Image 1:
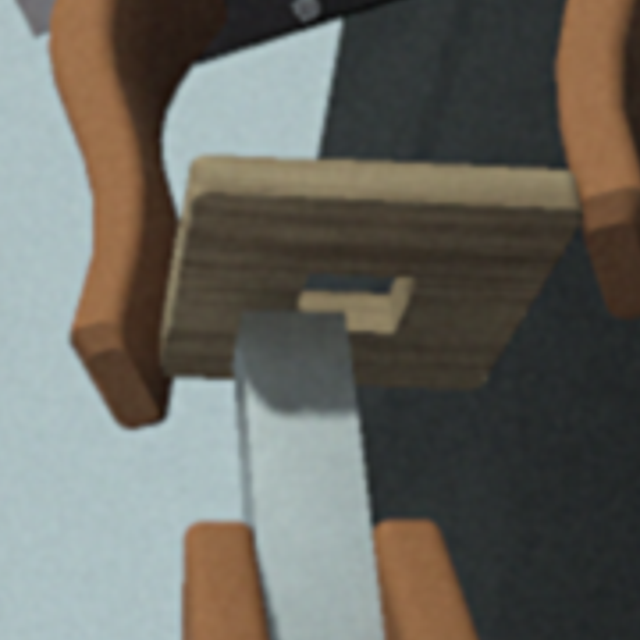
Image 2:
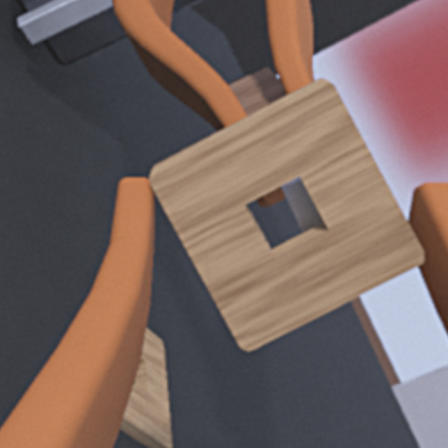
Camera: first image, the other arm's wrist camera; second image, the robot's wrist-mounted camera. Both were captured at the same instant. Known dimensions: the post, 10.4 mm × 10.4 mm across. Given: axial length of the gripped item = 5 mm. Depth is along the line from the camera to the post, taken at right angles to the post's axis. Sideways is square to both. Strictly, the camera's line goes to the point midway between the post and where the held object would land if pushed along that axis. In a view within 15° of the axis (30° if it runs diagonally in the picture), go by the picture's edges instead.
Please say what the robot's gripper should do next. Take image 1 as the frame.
Twist the gripped item 3 degrees clockwise, as seen from its tail end. Shift the gripped item 7 mm left and 1 mm farther from the camera. Then slide it straight on.
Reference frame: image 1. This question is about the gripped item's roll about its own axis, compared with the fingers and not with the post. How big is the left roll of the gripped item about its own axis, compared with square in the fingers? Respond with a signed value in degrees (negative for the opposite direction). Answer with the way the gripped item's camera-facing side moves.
-29
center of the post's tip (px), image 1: [287, 338]
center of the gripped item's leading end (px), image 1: [352, 303]
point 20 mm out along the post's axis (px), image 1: [274, 183]
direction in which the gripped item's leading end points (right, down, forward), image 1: [-0.02, 0.83, -0.56]
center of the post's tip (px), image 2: [319, 201]
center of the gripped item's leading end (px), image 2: [283, 209]
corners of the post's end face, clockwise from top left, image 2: [281, 188], [332, 164], [356, 214], [305, 237]
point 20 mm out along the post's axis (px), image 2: [343, 241]
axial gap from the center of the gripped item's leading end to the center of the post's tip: 3 mm
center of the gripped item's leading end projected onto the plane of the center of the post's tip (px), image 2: [281, 205]
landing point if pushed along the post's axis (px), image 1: [355, 326]
